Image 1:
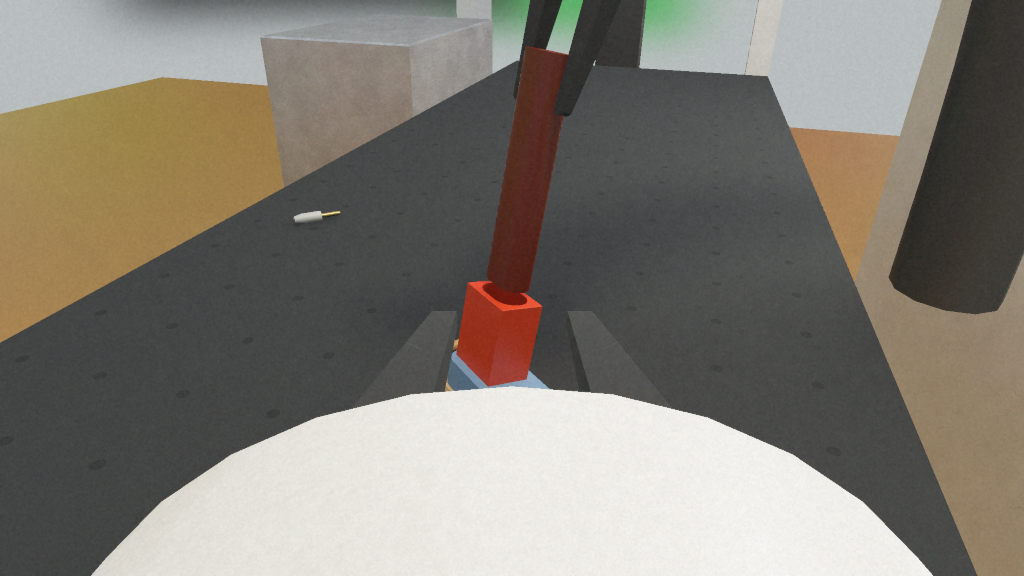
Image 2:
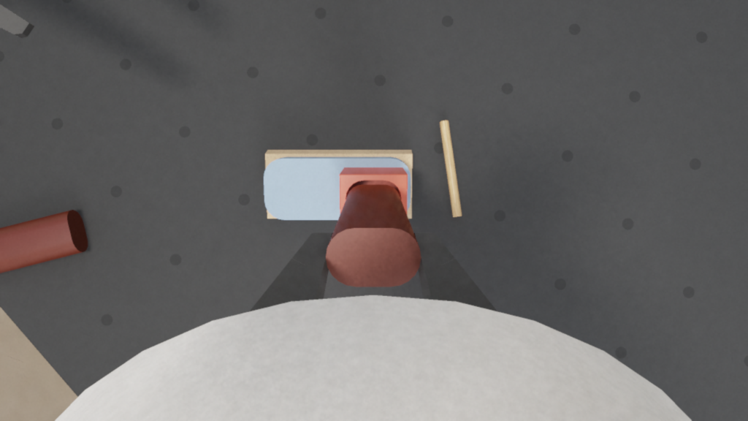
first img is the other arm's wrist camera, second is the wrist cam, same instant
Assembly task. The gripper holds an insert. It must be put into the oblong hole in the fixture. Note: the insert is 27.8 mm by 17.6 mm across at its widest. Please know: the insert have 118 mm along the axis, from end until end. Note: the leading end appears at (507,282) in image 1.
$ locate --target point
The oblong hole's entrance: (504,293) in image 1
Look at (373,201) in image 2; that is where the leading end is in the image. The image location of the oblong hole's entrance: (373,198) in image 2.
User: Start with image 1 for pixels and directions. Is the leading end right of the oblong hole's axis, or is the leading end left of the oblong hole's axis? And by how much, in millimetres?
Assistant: 0 mm
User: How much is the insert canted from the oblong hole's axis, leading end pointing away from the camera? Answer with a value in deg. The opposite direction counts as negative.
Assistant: +0.2
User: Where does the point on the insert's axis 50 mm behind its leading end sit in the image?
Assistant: (524,192)
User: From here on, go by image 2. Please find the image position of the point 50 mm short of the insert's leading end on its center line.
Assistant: (373,217)
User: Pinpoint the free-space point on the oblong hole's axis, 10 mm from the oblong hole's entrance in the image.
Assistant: (373,201)
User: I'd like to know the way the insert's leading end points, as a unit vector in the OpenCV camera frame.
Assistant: [0.00, -0.16, 0.99]
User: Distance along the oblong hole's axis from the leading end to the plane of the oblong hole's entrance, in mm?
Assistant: 7 mm
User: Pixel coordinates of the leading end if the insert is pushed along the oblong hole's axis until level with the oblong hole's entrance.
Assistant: (373,199)
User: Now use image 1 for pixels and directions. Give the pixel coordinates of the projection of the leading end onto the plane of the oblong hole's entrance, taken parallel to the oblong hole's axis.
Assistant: (505,293)
